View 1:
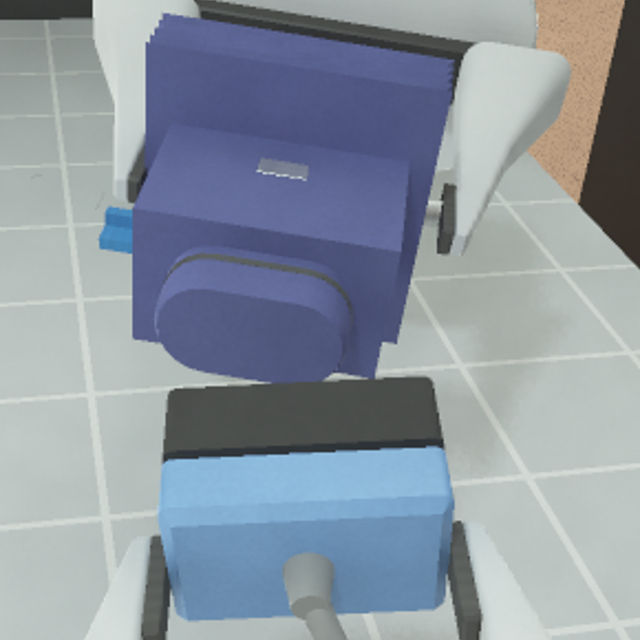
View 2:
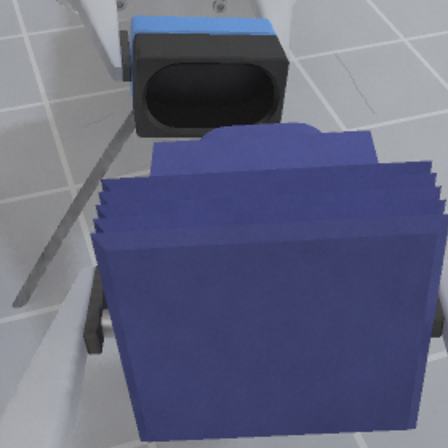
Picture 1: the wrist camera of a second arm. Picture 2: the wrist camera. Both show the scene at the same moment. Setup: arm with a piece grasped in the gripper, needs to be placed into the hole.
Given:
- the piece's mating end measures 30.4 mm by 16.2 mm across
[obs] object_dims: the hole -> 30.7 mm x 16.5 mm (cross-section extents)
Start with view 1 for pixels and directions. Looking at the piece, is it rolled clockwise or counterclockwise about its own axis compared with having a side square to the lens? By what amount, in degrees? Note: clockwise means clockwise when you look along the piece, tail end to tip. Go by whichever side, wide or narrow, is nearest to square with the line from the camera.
clockwise, 7°

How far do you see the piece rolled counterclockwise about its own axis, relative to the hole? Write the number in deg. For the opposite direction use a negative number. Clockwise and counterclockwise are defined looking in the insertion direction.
+9

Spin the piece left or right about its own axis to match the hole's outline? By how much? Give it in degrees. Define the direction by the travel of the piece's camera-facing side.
left, 9°

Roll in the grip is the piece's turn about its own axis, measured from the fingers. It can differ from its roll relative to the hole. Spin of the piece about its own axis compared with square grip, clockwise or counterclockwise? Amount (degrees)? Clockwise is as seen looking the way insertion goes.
0°

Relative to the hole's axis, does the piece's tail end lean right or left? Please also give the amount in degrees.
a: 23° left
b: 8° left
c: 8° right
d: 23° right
c

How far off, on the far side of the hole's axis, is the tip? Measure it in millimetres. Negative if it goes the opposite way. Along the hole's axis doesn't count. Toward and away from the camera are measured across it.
+1

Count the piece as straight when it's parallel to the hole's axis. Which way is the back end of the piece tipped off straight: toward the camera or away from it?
The back end is tipped away from the camera.

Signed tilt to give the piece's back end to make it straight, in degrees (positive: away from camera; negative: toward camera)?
-2°
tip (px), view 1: (249, 339)
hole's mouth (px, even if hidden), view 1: (302, 439)
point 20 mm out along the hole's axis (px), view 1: (298, 351)
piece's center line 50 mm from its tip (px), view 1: (289, 183)
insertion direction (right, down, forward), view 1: [0.02, 0.74, -0.67]
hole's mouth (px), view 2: (211, 99)
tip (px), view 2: (261, 155)
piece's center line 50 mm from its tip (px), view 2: (272, 325)
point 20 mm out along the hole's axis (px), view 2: (224, 144)
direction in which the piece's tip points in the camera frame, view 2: [-0.02, -0.68, 0.74]
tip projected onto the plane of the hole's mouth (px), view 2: (242, 100)
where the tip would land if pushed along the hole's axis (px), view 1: (248, 444)
